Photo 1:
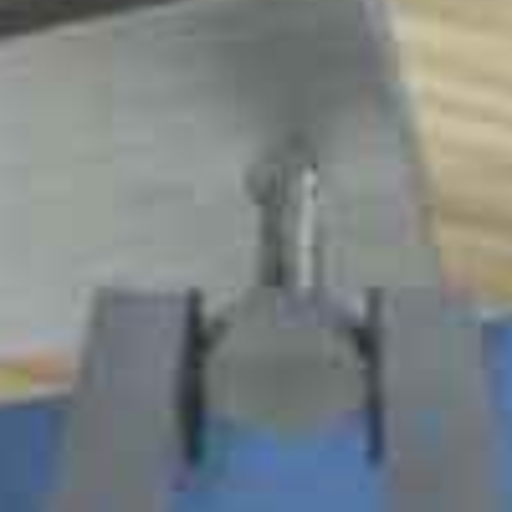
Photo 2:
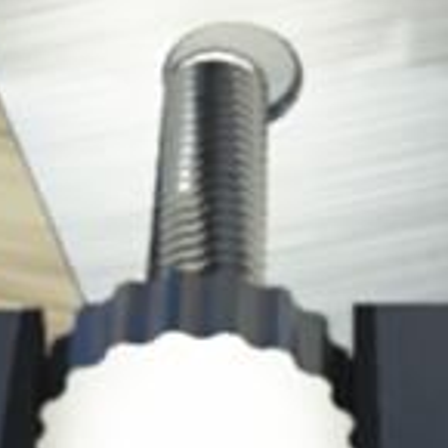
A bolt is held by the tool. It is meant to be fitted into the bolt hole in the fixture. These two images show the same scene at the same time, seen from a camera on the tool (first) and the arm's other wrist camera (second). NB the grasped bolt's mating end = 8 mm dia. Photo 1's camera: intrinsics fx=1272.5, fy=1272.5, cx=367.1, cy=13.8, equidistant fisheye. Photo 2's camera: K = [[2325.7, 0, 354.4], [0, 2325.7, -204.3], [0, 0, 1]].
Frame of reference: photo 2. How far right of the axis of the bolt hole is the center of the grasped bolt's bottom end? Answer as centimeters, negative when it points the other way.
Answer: -0.1
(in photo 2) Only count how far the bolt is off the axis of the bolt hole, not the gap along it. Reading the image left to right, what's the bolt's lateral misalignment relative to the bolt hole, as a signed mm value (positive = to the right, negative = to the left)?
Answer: -1 mm
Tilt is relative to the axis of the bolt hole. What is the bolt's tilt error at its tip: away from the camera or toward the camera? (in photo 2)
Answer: The tip is off by 2° away from the camera.
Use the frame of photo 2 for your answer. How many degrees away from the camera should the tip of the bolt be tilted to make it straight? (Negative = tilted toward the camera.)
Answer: -2°
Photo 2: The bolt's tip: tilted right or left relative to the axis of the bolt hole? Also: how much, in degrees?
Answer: 1 deg right
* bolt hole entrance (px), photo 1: (285, 183)
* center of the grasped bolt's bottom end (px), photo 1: (293, 188)
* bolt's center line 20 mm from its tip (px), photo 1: (288, 287)
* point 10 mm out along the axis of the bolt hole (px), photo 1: (281, 226)
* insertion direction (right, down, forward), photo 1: [-0.01, -0.45, 0.89]
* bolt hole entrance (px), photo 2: (232, 78)
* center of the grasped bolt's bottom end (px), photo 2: (216, 89)
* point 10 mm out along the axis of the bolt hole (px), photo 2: (230, 168)
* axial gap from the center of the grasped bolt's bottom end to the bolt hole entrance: 0.1 cm
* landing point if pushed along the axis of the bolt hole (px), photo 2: (216, 78)
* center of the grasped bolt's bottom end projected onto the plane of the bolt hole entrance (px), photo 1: (293, 183)
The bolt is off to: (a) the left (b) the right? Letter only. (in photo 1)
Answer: b
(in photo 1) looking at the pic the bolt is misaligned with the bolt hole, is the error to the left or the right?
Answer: to the right
